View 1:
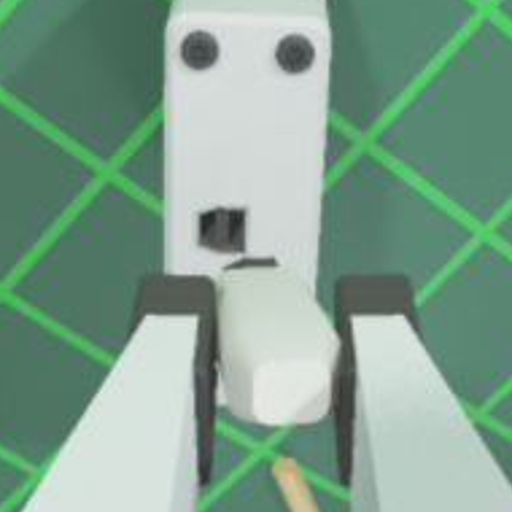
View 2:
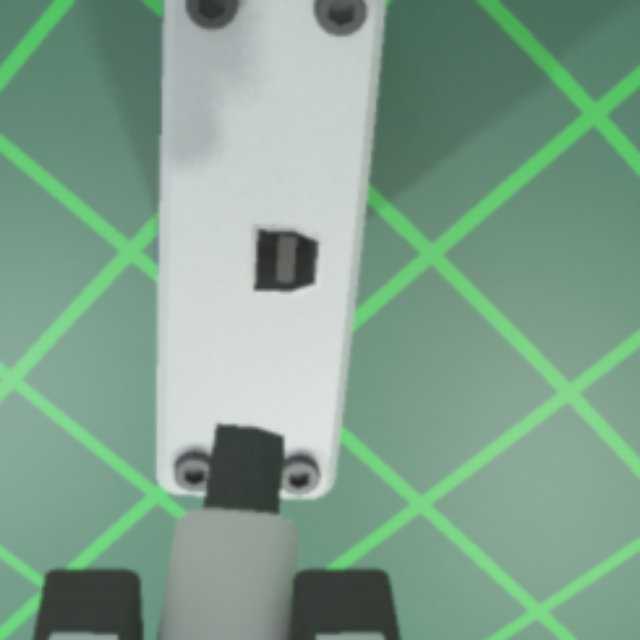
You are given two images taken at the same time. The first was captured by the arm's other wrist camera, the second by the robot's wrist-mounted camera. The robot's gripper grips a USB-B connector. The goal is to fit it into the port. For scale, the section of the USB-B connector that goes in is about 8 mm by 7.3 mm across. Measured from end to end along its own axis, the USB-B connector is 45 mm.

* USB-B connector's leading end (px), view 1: (248, 284)
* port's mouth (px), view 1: (221, 230)
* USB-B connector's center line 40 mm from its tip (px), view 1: (285, 378)
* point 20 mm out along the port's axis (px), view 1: (215, 296)
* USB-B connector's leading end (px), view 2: (250, 448)
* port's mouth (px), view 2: (286, 261)
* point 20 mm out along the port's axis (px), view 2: (296, 332)
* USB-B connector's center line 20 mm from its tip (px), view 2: (229, 607)
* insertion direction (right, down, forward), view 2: [0.00, -0.60, 0.80]
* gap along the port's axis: 30 mm
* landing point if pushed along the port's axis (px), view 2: (244, 322)
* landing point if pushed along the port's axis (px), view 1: (252, 184)
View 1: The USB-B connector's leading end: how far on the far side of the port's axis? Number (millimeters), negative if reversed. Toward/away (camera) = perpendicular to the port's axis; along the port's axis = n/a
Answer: -9
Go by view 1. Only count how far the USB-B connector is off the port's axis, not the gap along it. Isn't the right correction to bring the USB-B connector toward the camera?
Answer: No
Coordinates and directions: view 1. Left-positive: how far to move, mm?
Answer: 5 mm
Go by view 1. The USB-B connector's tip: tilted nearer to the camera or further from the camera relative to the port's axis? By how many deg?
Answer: further, 19°
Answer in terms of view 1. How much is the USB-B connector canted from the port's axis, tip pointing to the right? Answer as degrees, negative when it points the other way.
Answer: -6
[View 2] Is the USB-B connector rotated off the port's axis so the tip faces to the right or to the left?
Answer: right
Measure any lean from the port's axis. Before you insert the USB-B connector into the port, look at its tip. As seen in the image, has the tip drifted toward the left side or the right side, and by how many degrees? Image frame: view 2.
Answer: The right side, 9 degrees
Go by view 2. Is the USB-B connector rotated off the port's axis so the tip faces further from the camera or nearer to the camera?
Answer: nearer
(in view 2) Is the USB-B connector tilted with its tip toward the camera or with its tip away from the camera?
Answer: It's tilted 17° with its tip toward the camera.
